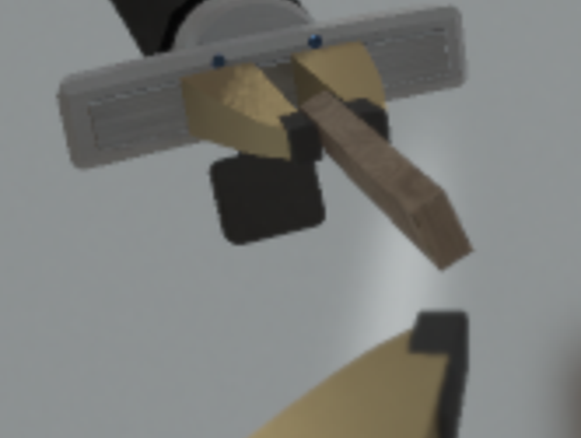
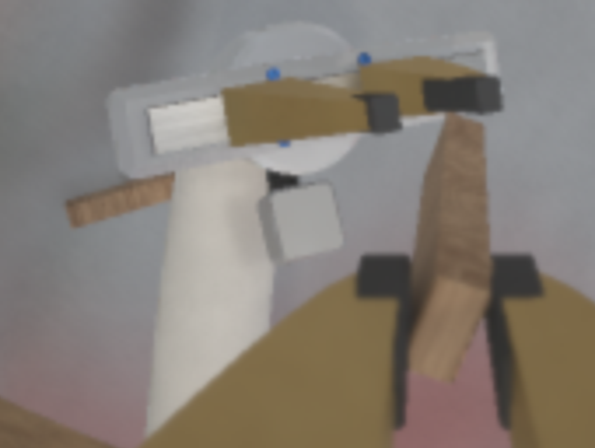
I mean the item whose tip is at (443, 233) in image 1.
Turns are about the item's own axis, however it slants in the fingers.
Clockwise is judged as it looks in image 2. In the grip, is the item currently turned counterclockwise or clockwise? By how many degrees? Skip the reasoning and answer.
clockwise, 19°

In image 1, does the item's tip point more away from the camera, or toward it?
toward
